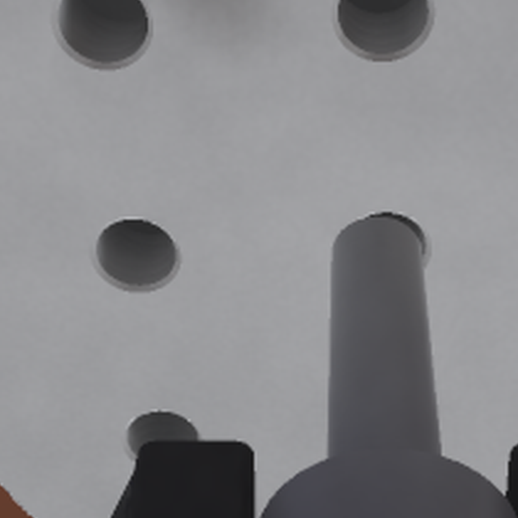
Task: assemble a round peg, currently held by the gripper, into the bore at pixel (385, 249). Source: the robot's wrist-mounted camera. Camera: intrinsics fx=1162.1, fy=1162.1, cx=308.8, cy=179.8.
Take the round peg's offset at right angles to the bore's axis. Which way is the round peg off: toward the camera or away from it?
Toward the camera, 8.4 mm.

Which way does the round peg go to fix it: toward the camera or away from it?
Away from the camera, 8.4 mm.

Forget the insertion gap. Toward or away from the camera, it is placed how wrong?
Too much toward the camera

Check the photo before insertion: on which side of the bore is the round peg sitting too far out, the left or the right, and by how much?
The left, 0.8 mm

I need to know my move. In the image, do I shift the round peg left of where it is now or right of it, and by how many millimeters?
Right of it, 0.8 mm

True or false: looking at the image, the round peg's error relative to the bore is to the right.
False
